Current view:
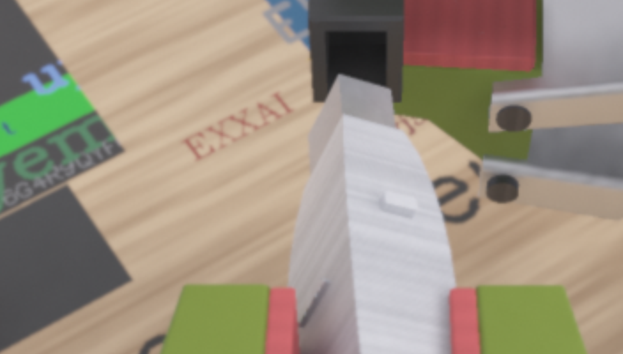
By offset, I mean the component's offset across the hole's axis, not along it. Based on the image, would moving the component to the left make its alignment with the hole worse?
Yes
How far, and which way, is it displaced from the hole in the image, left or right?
0.8 mm left
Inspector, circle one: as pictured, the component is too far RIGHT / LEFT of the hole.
Left
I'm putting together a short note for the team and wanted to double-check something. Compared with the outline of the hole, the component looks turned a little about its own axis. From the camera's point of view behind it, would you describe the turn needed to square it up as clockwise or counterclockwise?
Counterclockwise
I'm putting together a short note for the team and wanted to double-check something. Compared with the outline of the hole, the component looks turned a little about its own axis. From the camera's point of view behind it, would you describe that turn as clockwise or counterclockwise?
Clockwise
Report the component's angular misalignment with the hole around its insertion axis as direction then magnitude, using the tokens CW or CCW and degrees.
CW 24
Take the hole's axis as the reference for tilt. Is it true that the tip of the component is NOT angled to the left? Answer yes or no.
no
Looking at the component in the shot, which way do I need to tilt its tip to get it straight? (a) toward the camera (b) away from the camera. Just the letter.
a
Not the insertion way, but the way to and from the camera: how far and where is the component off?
2.6 mm too far from the camera
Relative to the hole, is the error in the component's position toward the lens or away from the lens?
Away from the lens
